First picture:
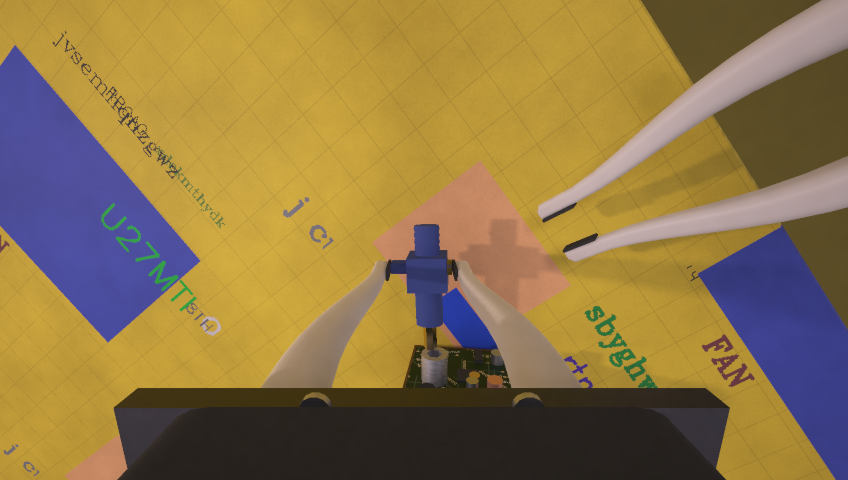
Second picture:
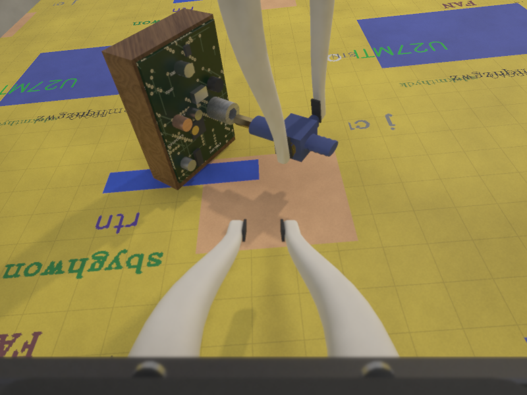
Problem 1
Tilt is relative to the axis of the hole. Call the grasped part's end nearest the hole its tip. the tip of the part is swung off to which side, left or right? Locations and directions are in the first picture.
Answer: right

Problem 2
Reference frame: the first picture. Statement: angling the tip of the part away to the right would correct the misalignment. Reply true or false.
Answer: false

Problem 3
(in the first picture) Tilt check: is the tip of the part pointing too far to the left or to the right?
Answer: right

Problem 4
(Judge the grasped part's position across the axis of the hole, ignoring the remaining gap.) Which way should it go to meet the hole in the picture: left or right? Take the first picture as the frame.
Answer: Right

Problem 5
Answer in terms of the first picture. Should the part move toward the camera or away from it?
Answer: toward

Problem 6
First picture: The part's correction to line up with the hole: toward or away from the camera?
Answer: Toward

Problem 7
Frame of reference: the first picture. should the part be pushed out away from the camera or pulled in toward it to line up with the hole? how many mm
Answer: pulled in toward the camera, 5.4 mm
